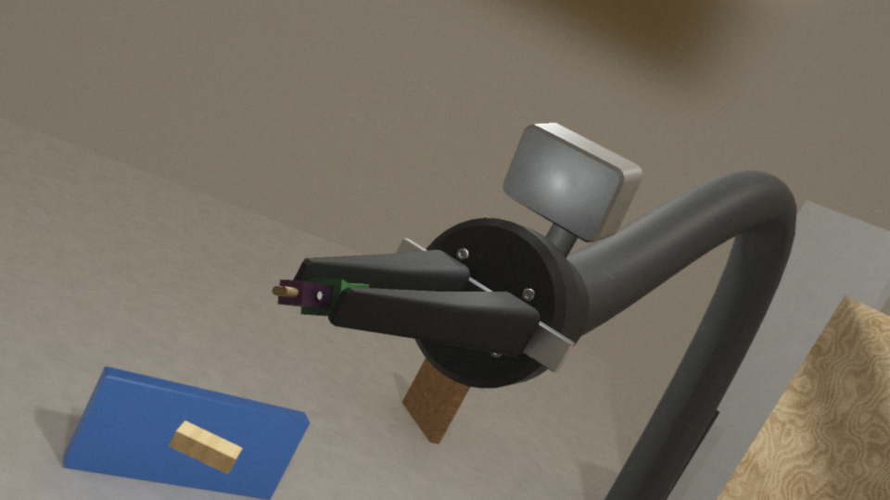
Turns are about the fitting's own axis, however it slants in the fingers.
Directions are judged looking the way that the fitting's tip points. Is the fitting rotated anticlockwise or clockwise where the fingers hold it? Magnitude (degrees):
27° clockwise
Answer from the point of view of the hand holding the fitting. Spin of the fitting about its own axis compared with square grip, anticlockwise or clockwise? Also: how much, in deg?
27° clockwise
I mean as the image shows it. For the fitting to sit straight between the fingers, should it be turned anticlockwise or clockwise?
clockwise
